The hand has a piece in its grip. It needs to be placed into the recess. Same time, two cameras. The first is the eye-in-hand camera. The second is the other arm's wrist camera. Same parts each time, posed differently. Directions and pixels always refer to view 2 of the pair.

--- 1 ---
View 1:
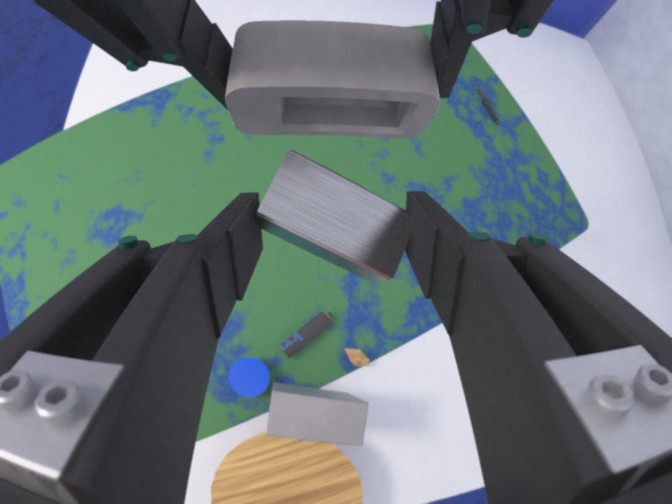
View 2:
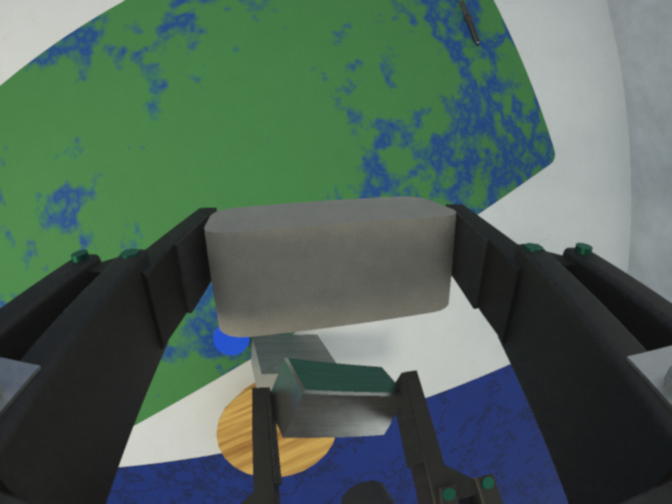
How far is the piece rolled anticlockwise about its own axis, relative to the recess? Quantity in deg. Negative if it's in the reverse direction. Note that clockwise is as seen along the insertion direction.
-12

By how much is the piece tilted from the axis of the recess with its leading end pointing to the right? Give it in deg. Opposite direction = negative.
+23

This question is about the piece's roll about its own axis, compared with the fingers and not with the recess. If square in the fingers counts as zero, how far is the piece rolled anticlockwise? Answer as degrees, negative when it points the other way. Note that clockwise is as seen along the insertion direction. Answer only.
-17

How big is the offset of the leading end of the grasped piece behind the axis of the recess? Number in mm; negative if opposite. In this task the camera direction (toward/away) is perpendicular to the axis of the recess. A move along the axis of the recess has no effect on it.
-4

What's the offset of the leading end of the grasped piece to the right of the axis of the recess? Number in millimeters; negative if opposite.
+1
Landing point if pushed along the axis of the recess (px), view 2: [347, 303]

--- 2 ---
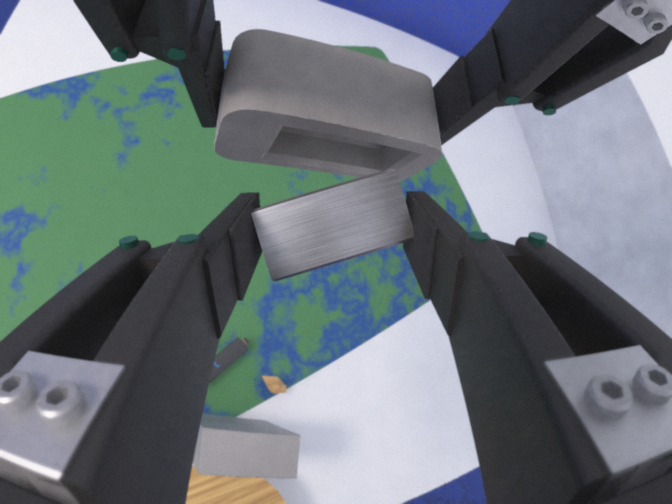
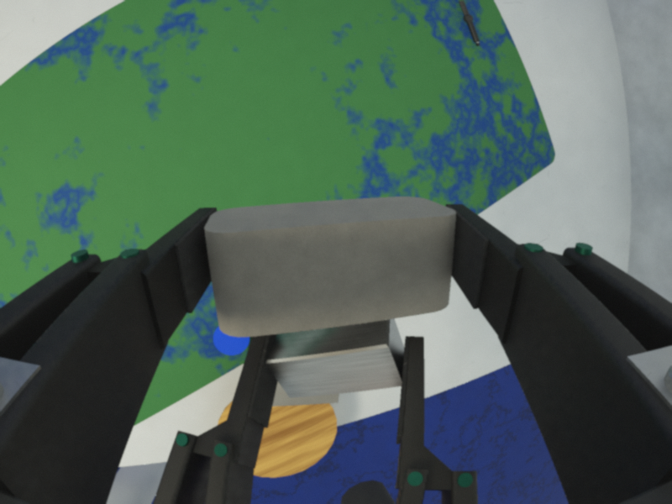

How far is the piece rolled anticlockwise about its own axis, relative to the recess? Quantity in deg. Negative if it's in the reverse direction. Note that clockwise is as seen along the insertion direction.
+23

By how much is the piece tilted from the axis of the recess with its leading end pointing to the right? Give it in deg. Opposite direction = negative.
-19

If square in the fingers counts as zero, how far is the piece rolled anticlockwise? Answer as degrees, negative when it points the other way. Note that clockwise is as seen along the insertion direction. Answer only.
-2

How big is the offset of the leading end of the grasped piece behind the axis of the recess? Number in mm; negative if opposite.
-1

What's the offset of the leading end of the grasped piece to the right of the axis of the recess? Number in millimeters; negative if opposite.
-6
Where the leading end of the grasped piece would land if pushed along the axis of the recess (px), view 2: [325, 299]
